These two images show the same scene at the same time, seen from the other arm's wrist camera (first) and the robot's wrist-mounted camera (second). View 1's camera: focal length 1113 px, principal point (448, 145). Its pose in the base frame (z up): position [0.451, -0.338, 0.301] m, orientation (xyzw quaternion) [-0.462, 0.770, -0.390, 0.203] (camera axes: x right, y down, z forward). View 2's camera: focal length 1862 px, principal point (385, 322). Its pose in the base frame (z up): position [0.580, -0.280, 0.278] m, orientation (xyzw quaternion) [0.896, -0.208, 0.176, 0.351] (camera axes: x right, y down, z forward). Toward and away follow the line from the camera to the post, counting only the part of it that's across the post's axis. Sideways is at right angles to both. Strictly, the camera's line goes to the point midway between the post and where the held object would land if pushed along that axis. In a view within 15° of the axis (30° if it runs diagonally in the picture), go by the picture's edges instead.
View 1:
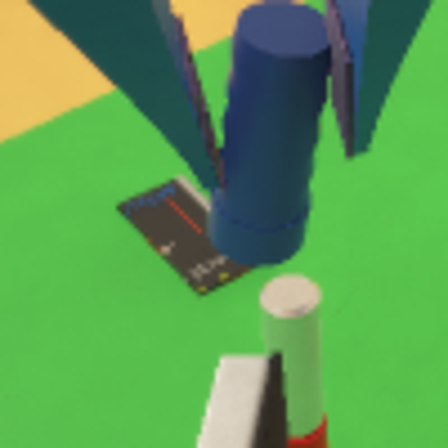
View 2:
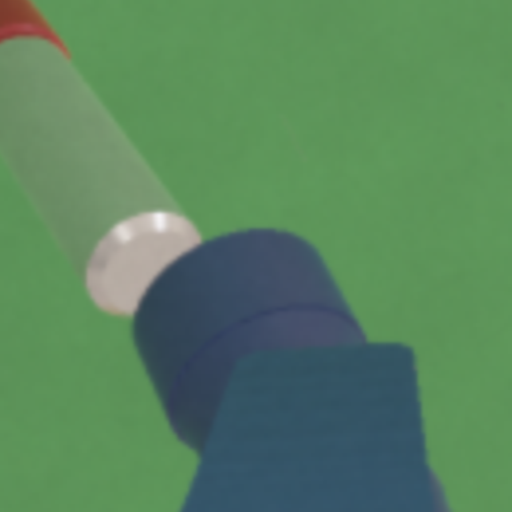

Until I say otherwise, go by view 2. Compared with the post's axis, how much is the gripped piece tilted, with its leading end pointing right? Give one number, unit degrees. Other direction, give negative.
7
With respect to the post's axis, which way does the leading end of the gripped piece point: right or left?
Right
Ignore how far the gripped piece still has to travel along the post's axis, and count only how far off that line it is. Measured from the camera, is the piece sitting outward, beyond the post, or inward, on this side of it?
Inward
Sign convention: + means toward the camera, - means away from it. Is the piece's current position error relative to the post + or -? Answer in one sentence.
The error is +.
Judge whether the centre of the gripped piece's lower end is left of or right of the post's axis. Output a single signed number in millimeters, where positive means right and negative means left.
4.1
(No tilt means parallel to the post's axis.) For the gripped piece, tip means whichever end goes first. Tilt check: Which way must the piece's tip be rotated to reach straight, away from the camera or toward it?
The tip must be rotated 6° away from the camera.
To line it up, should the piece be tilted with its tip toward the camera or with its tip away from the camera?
Tilt it 6° with its tip away from the camera.
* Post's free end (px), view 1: (290, 291)
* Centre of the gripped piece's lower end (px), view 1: (256, 232)
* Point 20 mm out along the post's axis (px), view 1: (285, 212)
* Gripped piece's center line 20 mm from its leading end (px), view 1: (268, 150)
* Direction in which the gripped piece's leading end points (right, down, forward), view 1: [-0.21, 0.75, 0.63]
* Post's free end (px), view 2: (149, 272)
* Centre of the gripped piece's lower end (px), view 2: (230, 304)
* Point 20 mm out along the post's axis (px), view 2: (238, 399)
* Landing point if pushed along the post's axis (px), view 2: (167, 218)
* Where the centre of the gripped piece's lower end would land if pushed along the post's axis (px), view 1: (261, 287)
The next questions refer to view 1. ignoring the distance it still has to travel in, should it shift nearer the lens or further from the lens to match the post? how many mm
nearer the lens, 1.8 mm
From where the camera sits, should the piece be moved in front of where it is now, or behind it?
in front
